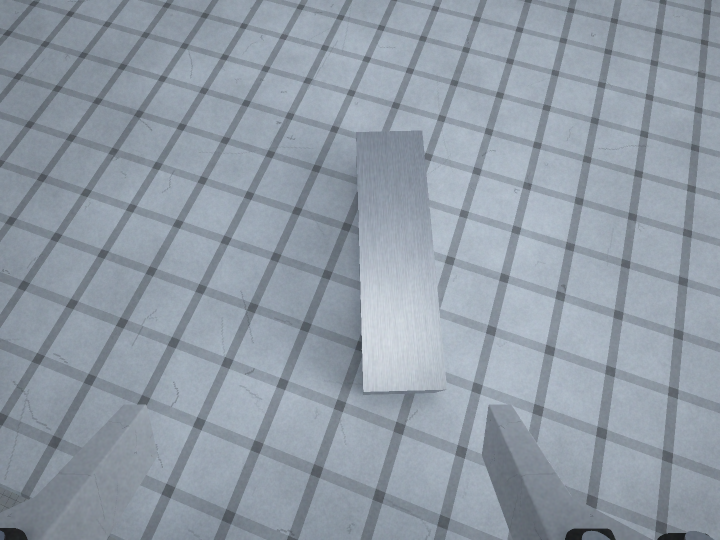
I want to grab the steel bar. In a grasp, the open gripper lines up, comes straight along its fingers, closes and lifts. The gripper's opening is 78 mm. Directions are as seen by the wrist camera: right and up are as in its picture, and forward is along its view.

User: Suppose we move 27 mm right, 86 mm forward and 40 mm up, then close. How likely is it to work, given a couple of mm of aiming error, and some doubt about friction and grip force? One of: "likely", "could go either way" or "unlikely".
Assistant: could go either way

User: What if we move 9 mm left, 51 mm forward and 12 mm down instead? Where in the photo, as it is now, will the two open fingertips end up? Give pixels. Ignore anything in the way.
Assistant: (201, 408) and (417, 408)

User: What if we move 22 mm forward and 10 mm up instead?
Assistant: (192, 365) and (460, 365)
